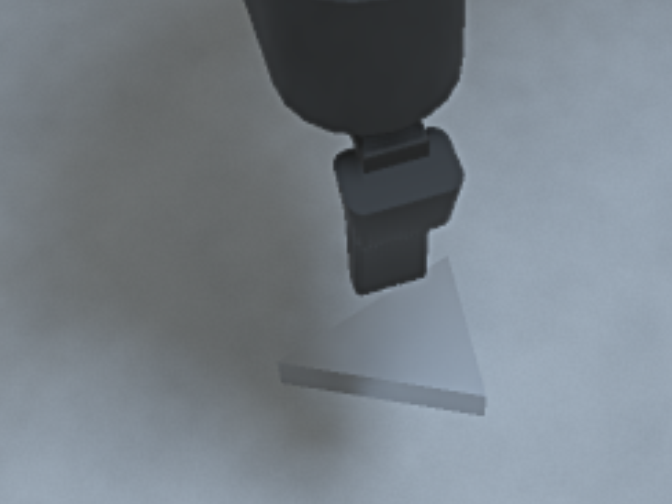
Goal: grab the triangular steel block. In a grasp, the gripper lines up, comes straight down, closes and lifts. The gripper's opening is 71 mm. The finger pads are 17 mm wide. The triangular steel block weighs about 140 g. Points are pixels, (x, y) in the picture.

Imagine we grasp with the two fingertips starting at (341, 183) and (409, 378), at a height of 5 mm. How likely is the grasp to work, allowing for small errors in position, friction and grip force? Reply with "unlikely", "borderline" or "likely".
unlikely
